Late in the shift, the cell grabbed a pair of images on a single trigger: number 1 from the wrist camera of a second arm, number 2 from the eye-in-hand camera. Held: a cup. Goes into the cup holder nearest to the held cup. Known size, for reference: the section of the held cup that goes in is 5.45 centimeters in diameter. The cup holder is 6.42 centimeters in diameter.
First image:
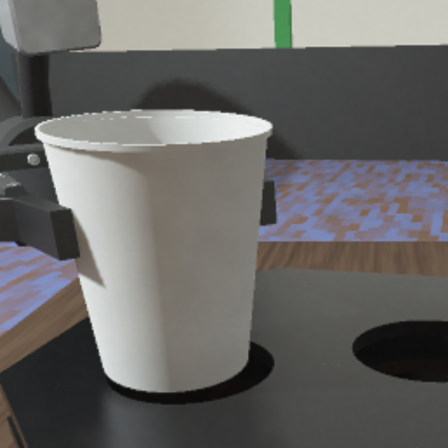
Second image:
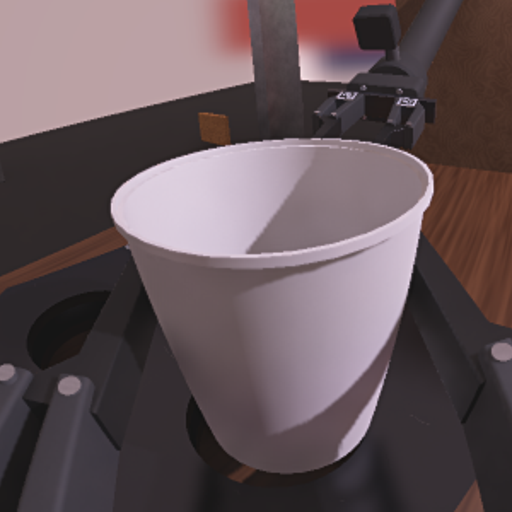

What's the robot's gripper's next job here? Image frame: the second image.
Tilt the cup's top 3.2 deg toward the camera, pivoting on its lower end. Move the cup 4.5 mm left. Then guide it straight in.
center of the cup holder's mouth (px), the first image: (191, 366)
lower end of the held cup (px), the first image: (176, 357)
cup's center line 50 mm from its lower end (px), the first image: (166, 229)
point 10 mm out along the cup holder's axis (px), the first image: (189, 342)
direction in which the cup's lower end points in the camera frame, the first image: [-0.02, 0.88, 0.47]
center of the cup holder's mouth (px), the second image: (277, 409)
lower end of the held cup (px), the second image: (290, 407)
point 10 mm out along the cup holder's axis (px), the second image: (275, 393)
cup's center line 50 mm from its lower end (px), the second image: (281, 296)
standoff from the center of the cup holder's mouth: 3.9 mm
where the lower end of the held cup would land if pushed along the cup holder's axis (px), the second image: (290, 413)
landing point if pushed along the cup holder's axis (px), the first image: (178, 367)
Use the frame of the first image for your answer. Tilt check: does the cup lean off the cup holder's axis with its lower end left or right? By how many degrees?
left, 1.5 deg
